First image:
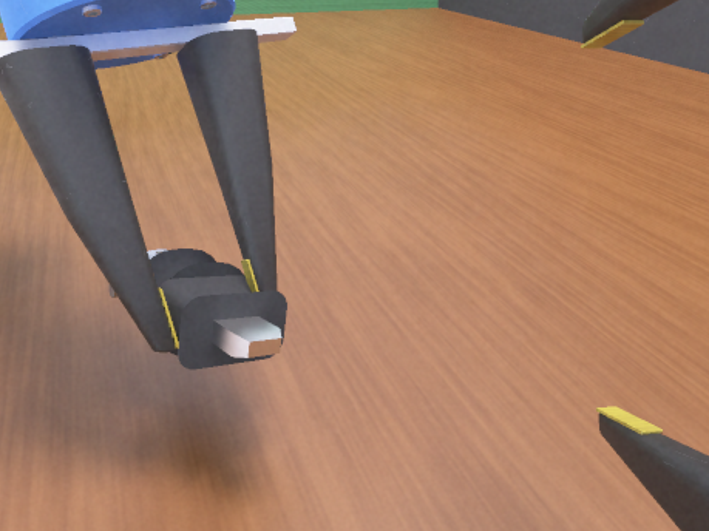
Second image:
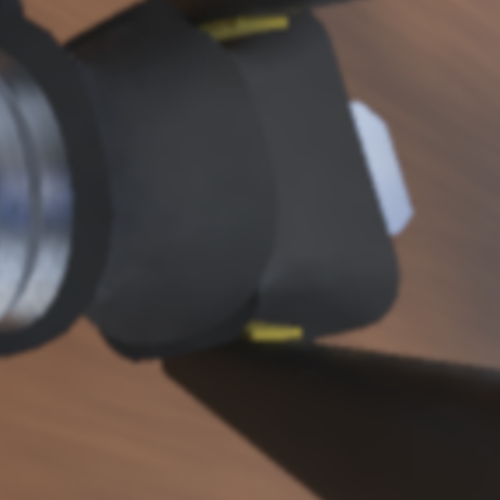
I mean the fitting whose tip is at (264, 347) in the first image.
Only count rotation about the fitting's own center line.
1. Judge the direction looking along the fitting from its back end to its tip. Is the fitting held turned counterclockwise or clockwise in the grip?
Counterclockwise
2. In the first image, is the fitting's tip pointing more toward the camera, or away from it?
Toward
